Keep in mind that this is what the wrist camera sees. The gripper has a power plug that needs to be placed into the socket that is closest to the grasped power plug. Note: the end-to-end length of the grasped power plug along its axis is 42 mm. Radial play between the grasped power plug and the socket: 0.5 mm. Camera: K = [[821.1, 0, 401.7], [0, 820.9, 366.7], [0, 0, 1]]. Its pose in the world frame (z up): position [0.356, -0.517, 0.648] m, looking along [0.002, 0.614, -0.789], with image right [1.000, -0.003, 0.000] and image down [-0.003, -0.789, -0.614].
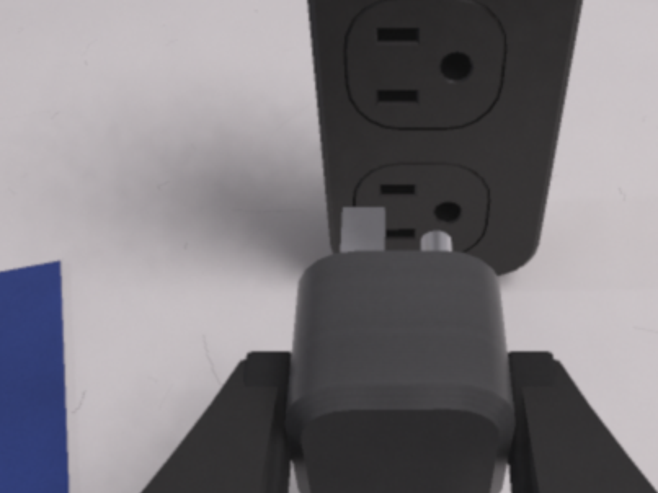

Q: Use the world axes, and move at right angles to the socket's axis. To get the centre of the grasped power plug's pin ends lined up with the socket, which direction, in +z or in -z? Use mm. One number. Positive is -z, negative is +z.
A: -2.5
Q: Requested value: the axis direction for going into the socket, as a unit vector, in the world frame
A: [0.00, 1.00, 0.00]
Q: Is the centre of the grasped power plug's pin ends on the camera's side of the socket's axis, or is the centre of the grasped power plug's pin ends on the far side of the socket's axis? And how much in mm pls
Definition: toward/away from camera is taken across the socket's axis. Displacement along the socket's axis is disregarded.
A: 2.3 mm to the far side
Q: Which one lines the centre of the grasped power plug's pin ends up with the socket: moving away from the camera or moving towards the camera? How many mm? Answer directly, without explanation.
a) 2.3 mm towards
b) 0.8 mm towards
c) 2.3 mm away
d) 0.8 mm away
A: a
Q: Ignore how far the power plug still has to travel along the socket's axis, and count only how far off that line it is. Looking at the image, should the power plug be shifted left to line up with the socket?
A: No
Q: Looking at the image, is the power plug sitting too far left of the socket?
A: Yes
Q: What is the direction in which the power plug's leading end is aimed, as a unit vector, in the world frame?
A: [-0.01, 1.00, 0.00]
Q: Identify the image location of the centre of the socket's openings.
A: [424, 68]
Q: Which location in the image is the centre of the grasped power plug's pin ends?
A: [398, 240]
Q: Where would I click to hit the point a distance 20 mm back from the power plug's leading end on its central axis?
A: [399, 338]
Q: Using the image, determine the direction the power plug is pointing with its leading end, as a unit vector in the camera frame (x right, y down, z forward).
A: [-0.01, -0.79, 0.61]
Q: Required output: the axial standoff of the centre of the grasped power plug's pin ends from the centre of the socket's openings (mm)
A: 43.8
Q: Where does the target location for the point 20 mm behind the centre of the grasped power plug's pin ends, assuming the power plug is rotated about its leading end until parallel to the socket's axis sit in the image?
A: [398, 338]
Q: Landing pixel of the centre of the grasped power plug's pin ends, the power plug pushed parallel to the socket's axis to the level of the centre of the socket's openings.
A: [398, 79]
